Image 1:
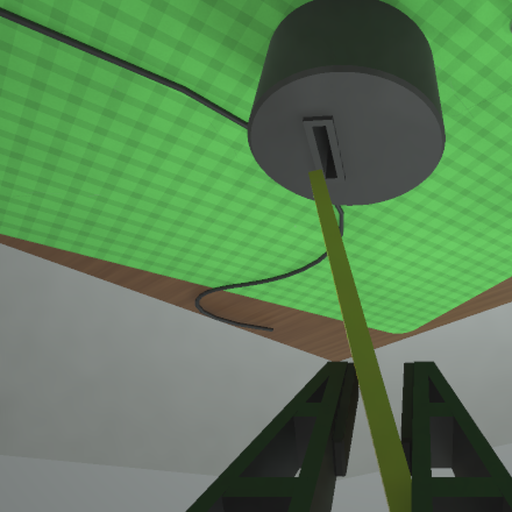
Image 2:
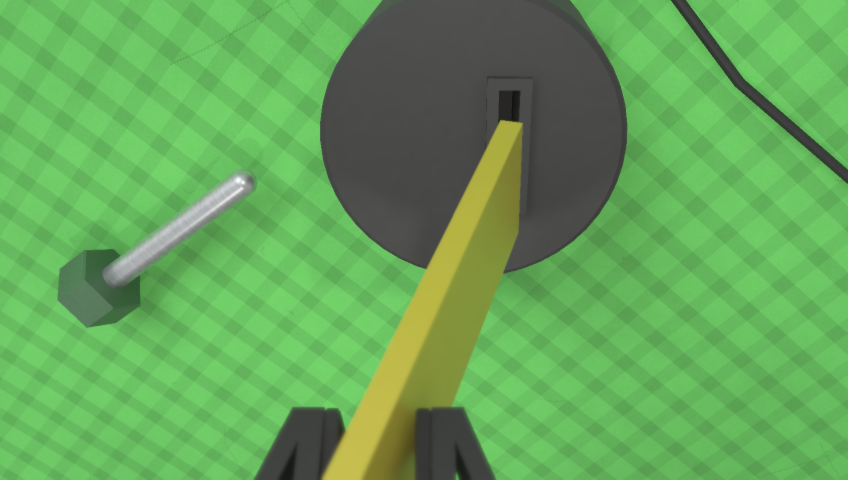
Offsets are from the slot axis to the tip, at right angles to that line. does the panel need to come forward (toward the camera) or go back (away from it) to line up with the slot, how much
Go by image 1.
forward, 1 mm
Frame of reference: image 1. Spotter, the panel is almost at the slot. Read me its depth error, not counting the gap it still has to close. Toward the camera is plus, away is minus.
-1 mm
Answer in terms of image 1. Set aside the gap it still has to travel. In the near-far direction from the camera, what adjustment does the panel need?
Move it nearer the camera.
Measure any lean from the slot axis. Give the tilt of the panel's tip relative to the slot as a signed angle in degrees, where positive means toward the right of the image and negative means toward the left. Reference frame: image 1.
-11.7°
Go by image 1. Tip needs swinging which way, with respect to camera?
Toward the camera.
